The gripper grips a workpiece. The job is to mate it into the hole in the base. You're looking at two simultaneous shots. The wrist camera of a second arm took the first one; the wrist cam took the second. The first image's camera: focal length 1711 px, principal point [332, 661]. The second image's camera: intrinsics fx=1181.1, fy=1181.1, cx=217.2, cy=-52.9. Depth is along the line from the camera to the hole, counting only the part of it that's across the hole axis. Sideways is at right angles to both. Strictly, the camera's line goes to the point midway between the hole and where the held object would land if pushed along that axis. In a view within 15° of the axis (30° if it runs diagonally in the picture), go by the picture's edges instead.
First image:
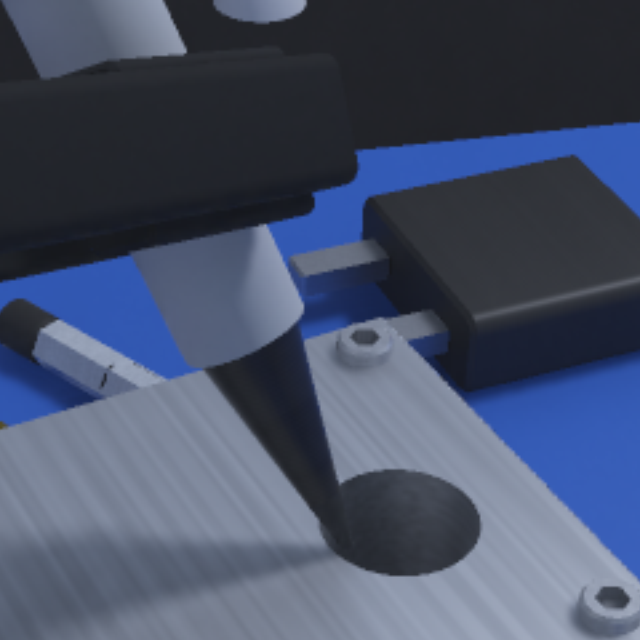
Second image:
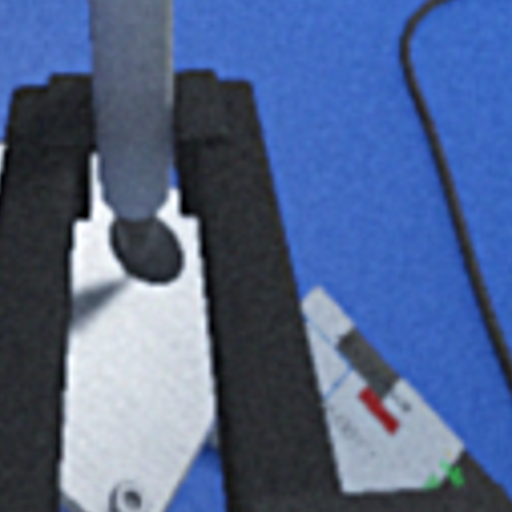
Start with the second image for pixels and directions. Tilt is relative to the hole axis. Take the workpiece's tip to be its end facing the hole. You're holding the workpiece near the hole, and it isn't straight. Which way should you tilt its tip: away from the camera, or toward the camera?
toward
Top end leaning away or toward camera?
toward
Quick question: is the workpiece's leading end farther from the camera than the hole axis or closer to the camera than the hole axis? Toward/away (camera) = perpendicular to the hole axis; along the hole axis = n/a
closer
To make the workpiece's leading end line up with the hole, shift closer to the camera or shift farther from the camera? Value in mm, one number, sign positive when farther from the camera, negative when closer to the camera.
6
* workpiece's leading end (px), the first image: [347, 546]
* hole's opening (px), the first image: [399, 521]
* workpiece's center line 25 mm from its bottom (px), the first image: [227, 298]
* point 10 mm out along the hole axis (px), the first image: [406, 433]
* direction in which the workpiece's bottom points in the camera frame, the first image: [0.40, 0.78, 0.48]
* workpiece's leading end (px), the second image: [137, 272]
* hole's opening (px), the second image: [146, 246]
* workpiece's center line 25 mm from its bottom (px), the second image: [134, 175]
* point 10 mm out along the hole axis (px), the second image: [176, 212]
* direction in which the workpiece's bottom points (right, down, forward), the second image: [-0.03, 0.75, 0.66]
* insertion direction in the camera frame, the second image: [-0.50, 0.68, 0.53]
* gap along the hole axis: 0 mm
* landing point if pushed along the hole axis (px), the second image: [135, 274]
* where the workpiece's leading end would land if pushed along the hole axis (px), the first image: [347, 549]
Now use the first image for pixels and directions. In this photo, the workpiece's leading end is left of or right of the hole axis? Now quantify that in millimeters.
5 mm left
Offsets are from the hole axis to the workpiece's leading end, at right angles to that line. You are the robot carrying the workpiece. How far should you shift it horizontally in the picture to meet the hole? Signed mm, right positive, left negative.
+5 mm
